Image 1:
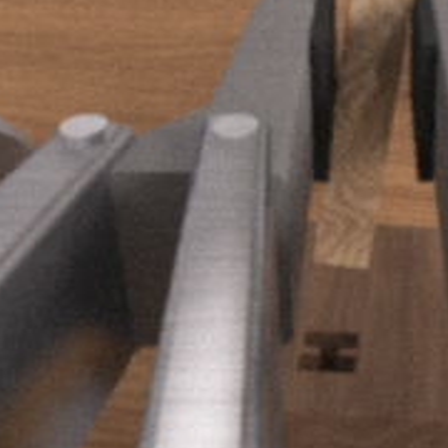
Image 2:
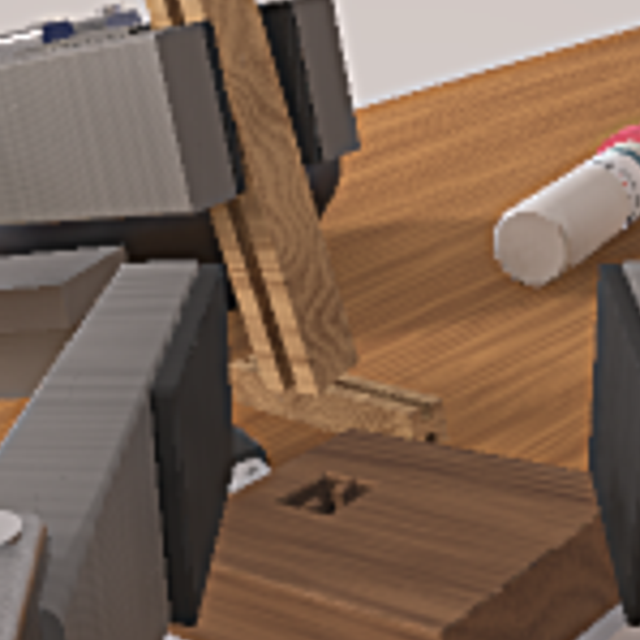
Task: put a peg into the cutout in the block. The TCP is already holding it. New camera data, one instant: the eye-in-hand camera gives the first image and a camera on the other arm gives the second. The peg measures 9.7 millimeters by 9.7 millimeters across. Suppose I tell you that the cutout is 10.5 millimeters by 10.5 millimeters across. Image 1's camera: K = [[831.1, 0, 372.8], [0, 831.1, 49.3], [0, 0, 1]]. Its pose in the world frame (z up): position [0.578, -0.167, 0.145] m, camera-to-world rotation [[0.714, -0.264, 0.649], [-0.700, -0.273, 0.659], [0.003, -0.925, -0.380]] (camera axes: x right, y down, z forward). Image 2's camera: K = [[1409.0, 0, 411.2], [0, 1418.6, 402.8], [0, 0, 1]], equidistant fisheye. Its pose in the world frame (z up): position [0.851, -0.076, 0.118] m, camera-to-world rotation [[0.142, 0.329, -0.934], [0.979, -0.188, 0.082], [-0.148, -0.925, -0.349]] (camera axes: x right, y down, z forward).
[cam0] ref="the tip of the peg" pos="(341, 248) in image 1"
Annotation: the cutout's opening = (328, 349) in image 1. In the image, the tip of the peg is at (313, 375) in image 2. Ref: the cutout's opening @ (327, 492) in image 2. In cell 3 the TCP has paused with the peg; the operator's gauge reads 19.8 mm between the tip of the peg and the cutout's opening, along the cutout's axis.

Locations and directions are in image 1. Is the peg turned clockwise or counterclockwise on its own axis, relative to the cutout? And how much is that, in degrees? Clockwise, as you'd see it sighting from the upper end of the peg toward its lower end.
Counterclockwise, 4°
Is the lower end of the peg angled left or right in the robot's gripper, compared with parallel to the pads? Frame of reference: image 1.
Left
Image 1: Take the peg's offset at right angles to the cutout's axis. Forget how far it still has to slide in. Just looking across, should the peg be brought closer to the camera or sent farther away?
closer
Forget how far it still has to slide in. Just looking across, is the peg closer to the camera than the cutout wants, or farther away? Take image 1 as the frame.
farther away
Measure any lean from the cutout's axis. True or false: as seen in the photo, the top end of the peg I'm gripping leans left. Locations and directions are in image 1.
False
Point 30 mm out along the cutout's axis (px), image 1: (325, 212)
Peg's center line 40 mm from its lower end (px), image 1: (372, 49)
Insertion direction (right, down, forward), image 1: [0.00, 0.93, 0.38]
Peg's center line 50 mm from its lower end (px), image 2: (210, 34)
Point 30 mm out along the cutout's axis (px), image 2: (291, 299)
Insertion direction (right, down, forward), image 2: [0.15, 0.93, 0.35]
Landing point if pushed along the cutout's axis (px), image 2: (336, 503)
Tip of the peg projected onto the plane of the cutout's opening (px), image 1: (342, 335)
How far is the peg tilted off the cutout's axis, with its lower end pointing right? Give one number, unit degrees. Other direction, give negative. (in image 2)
6
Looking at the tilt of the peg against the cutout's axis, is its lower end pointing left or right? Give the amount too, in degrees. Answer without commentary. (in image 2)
Right, 6°
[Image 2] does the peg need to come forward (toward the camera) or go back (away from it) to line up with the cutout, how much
back, 4.4 mm
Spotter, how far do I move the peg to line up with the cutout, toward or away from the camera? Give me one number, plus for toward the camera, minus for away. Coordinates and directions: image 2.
-4.4 mm
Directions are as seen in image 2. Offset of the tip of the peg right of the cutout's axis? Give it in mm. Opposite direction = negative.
1.0
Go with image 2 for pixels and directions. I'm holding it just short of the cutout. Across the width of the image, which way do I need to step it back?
To the left.
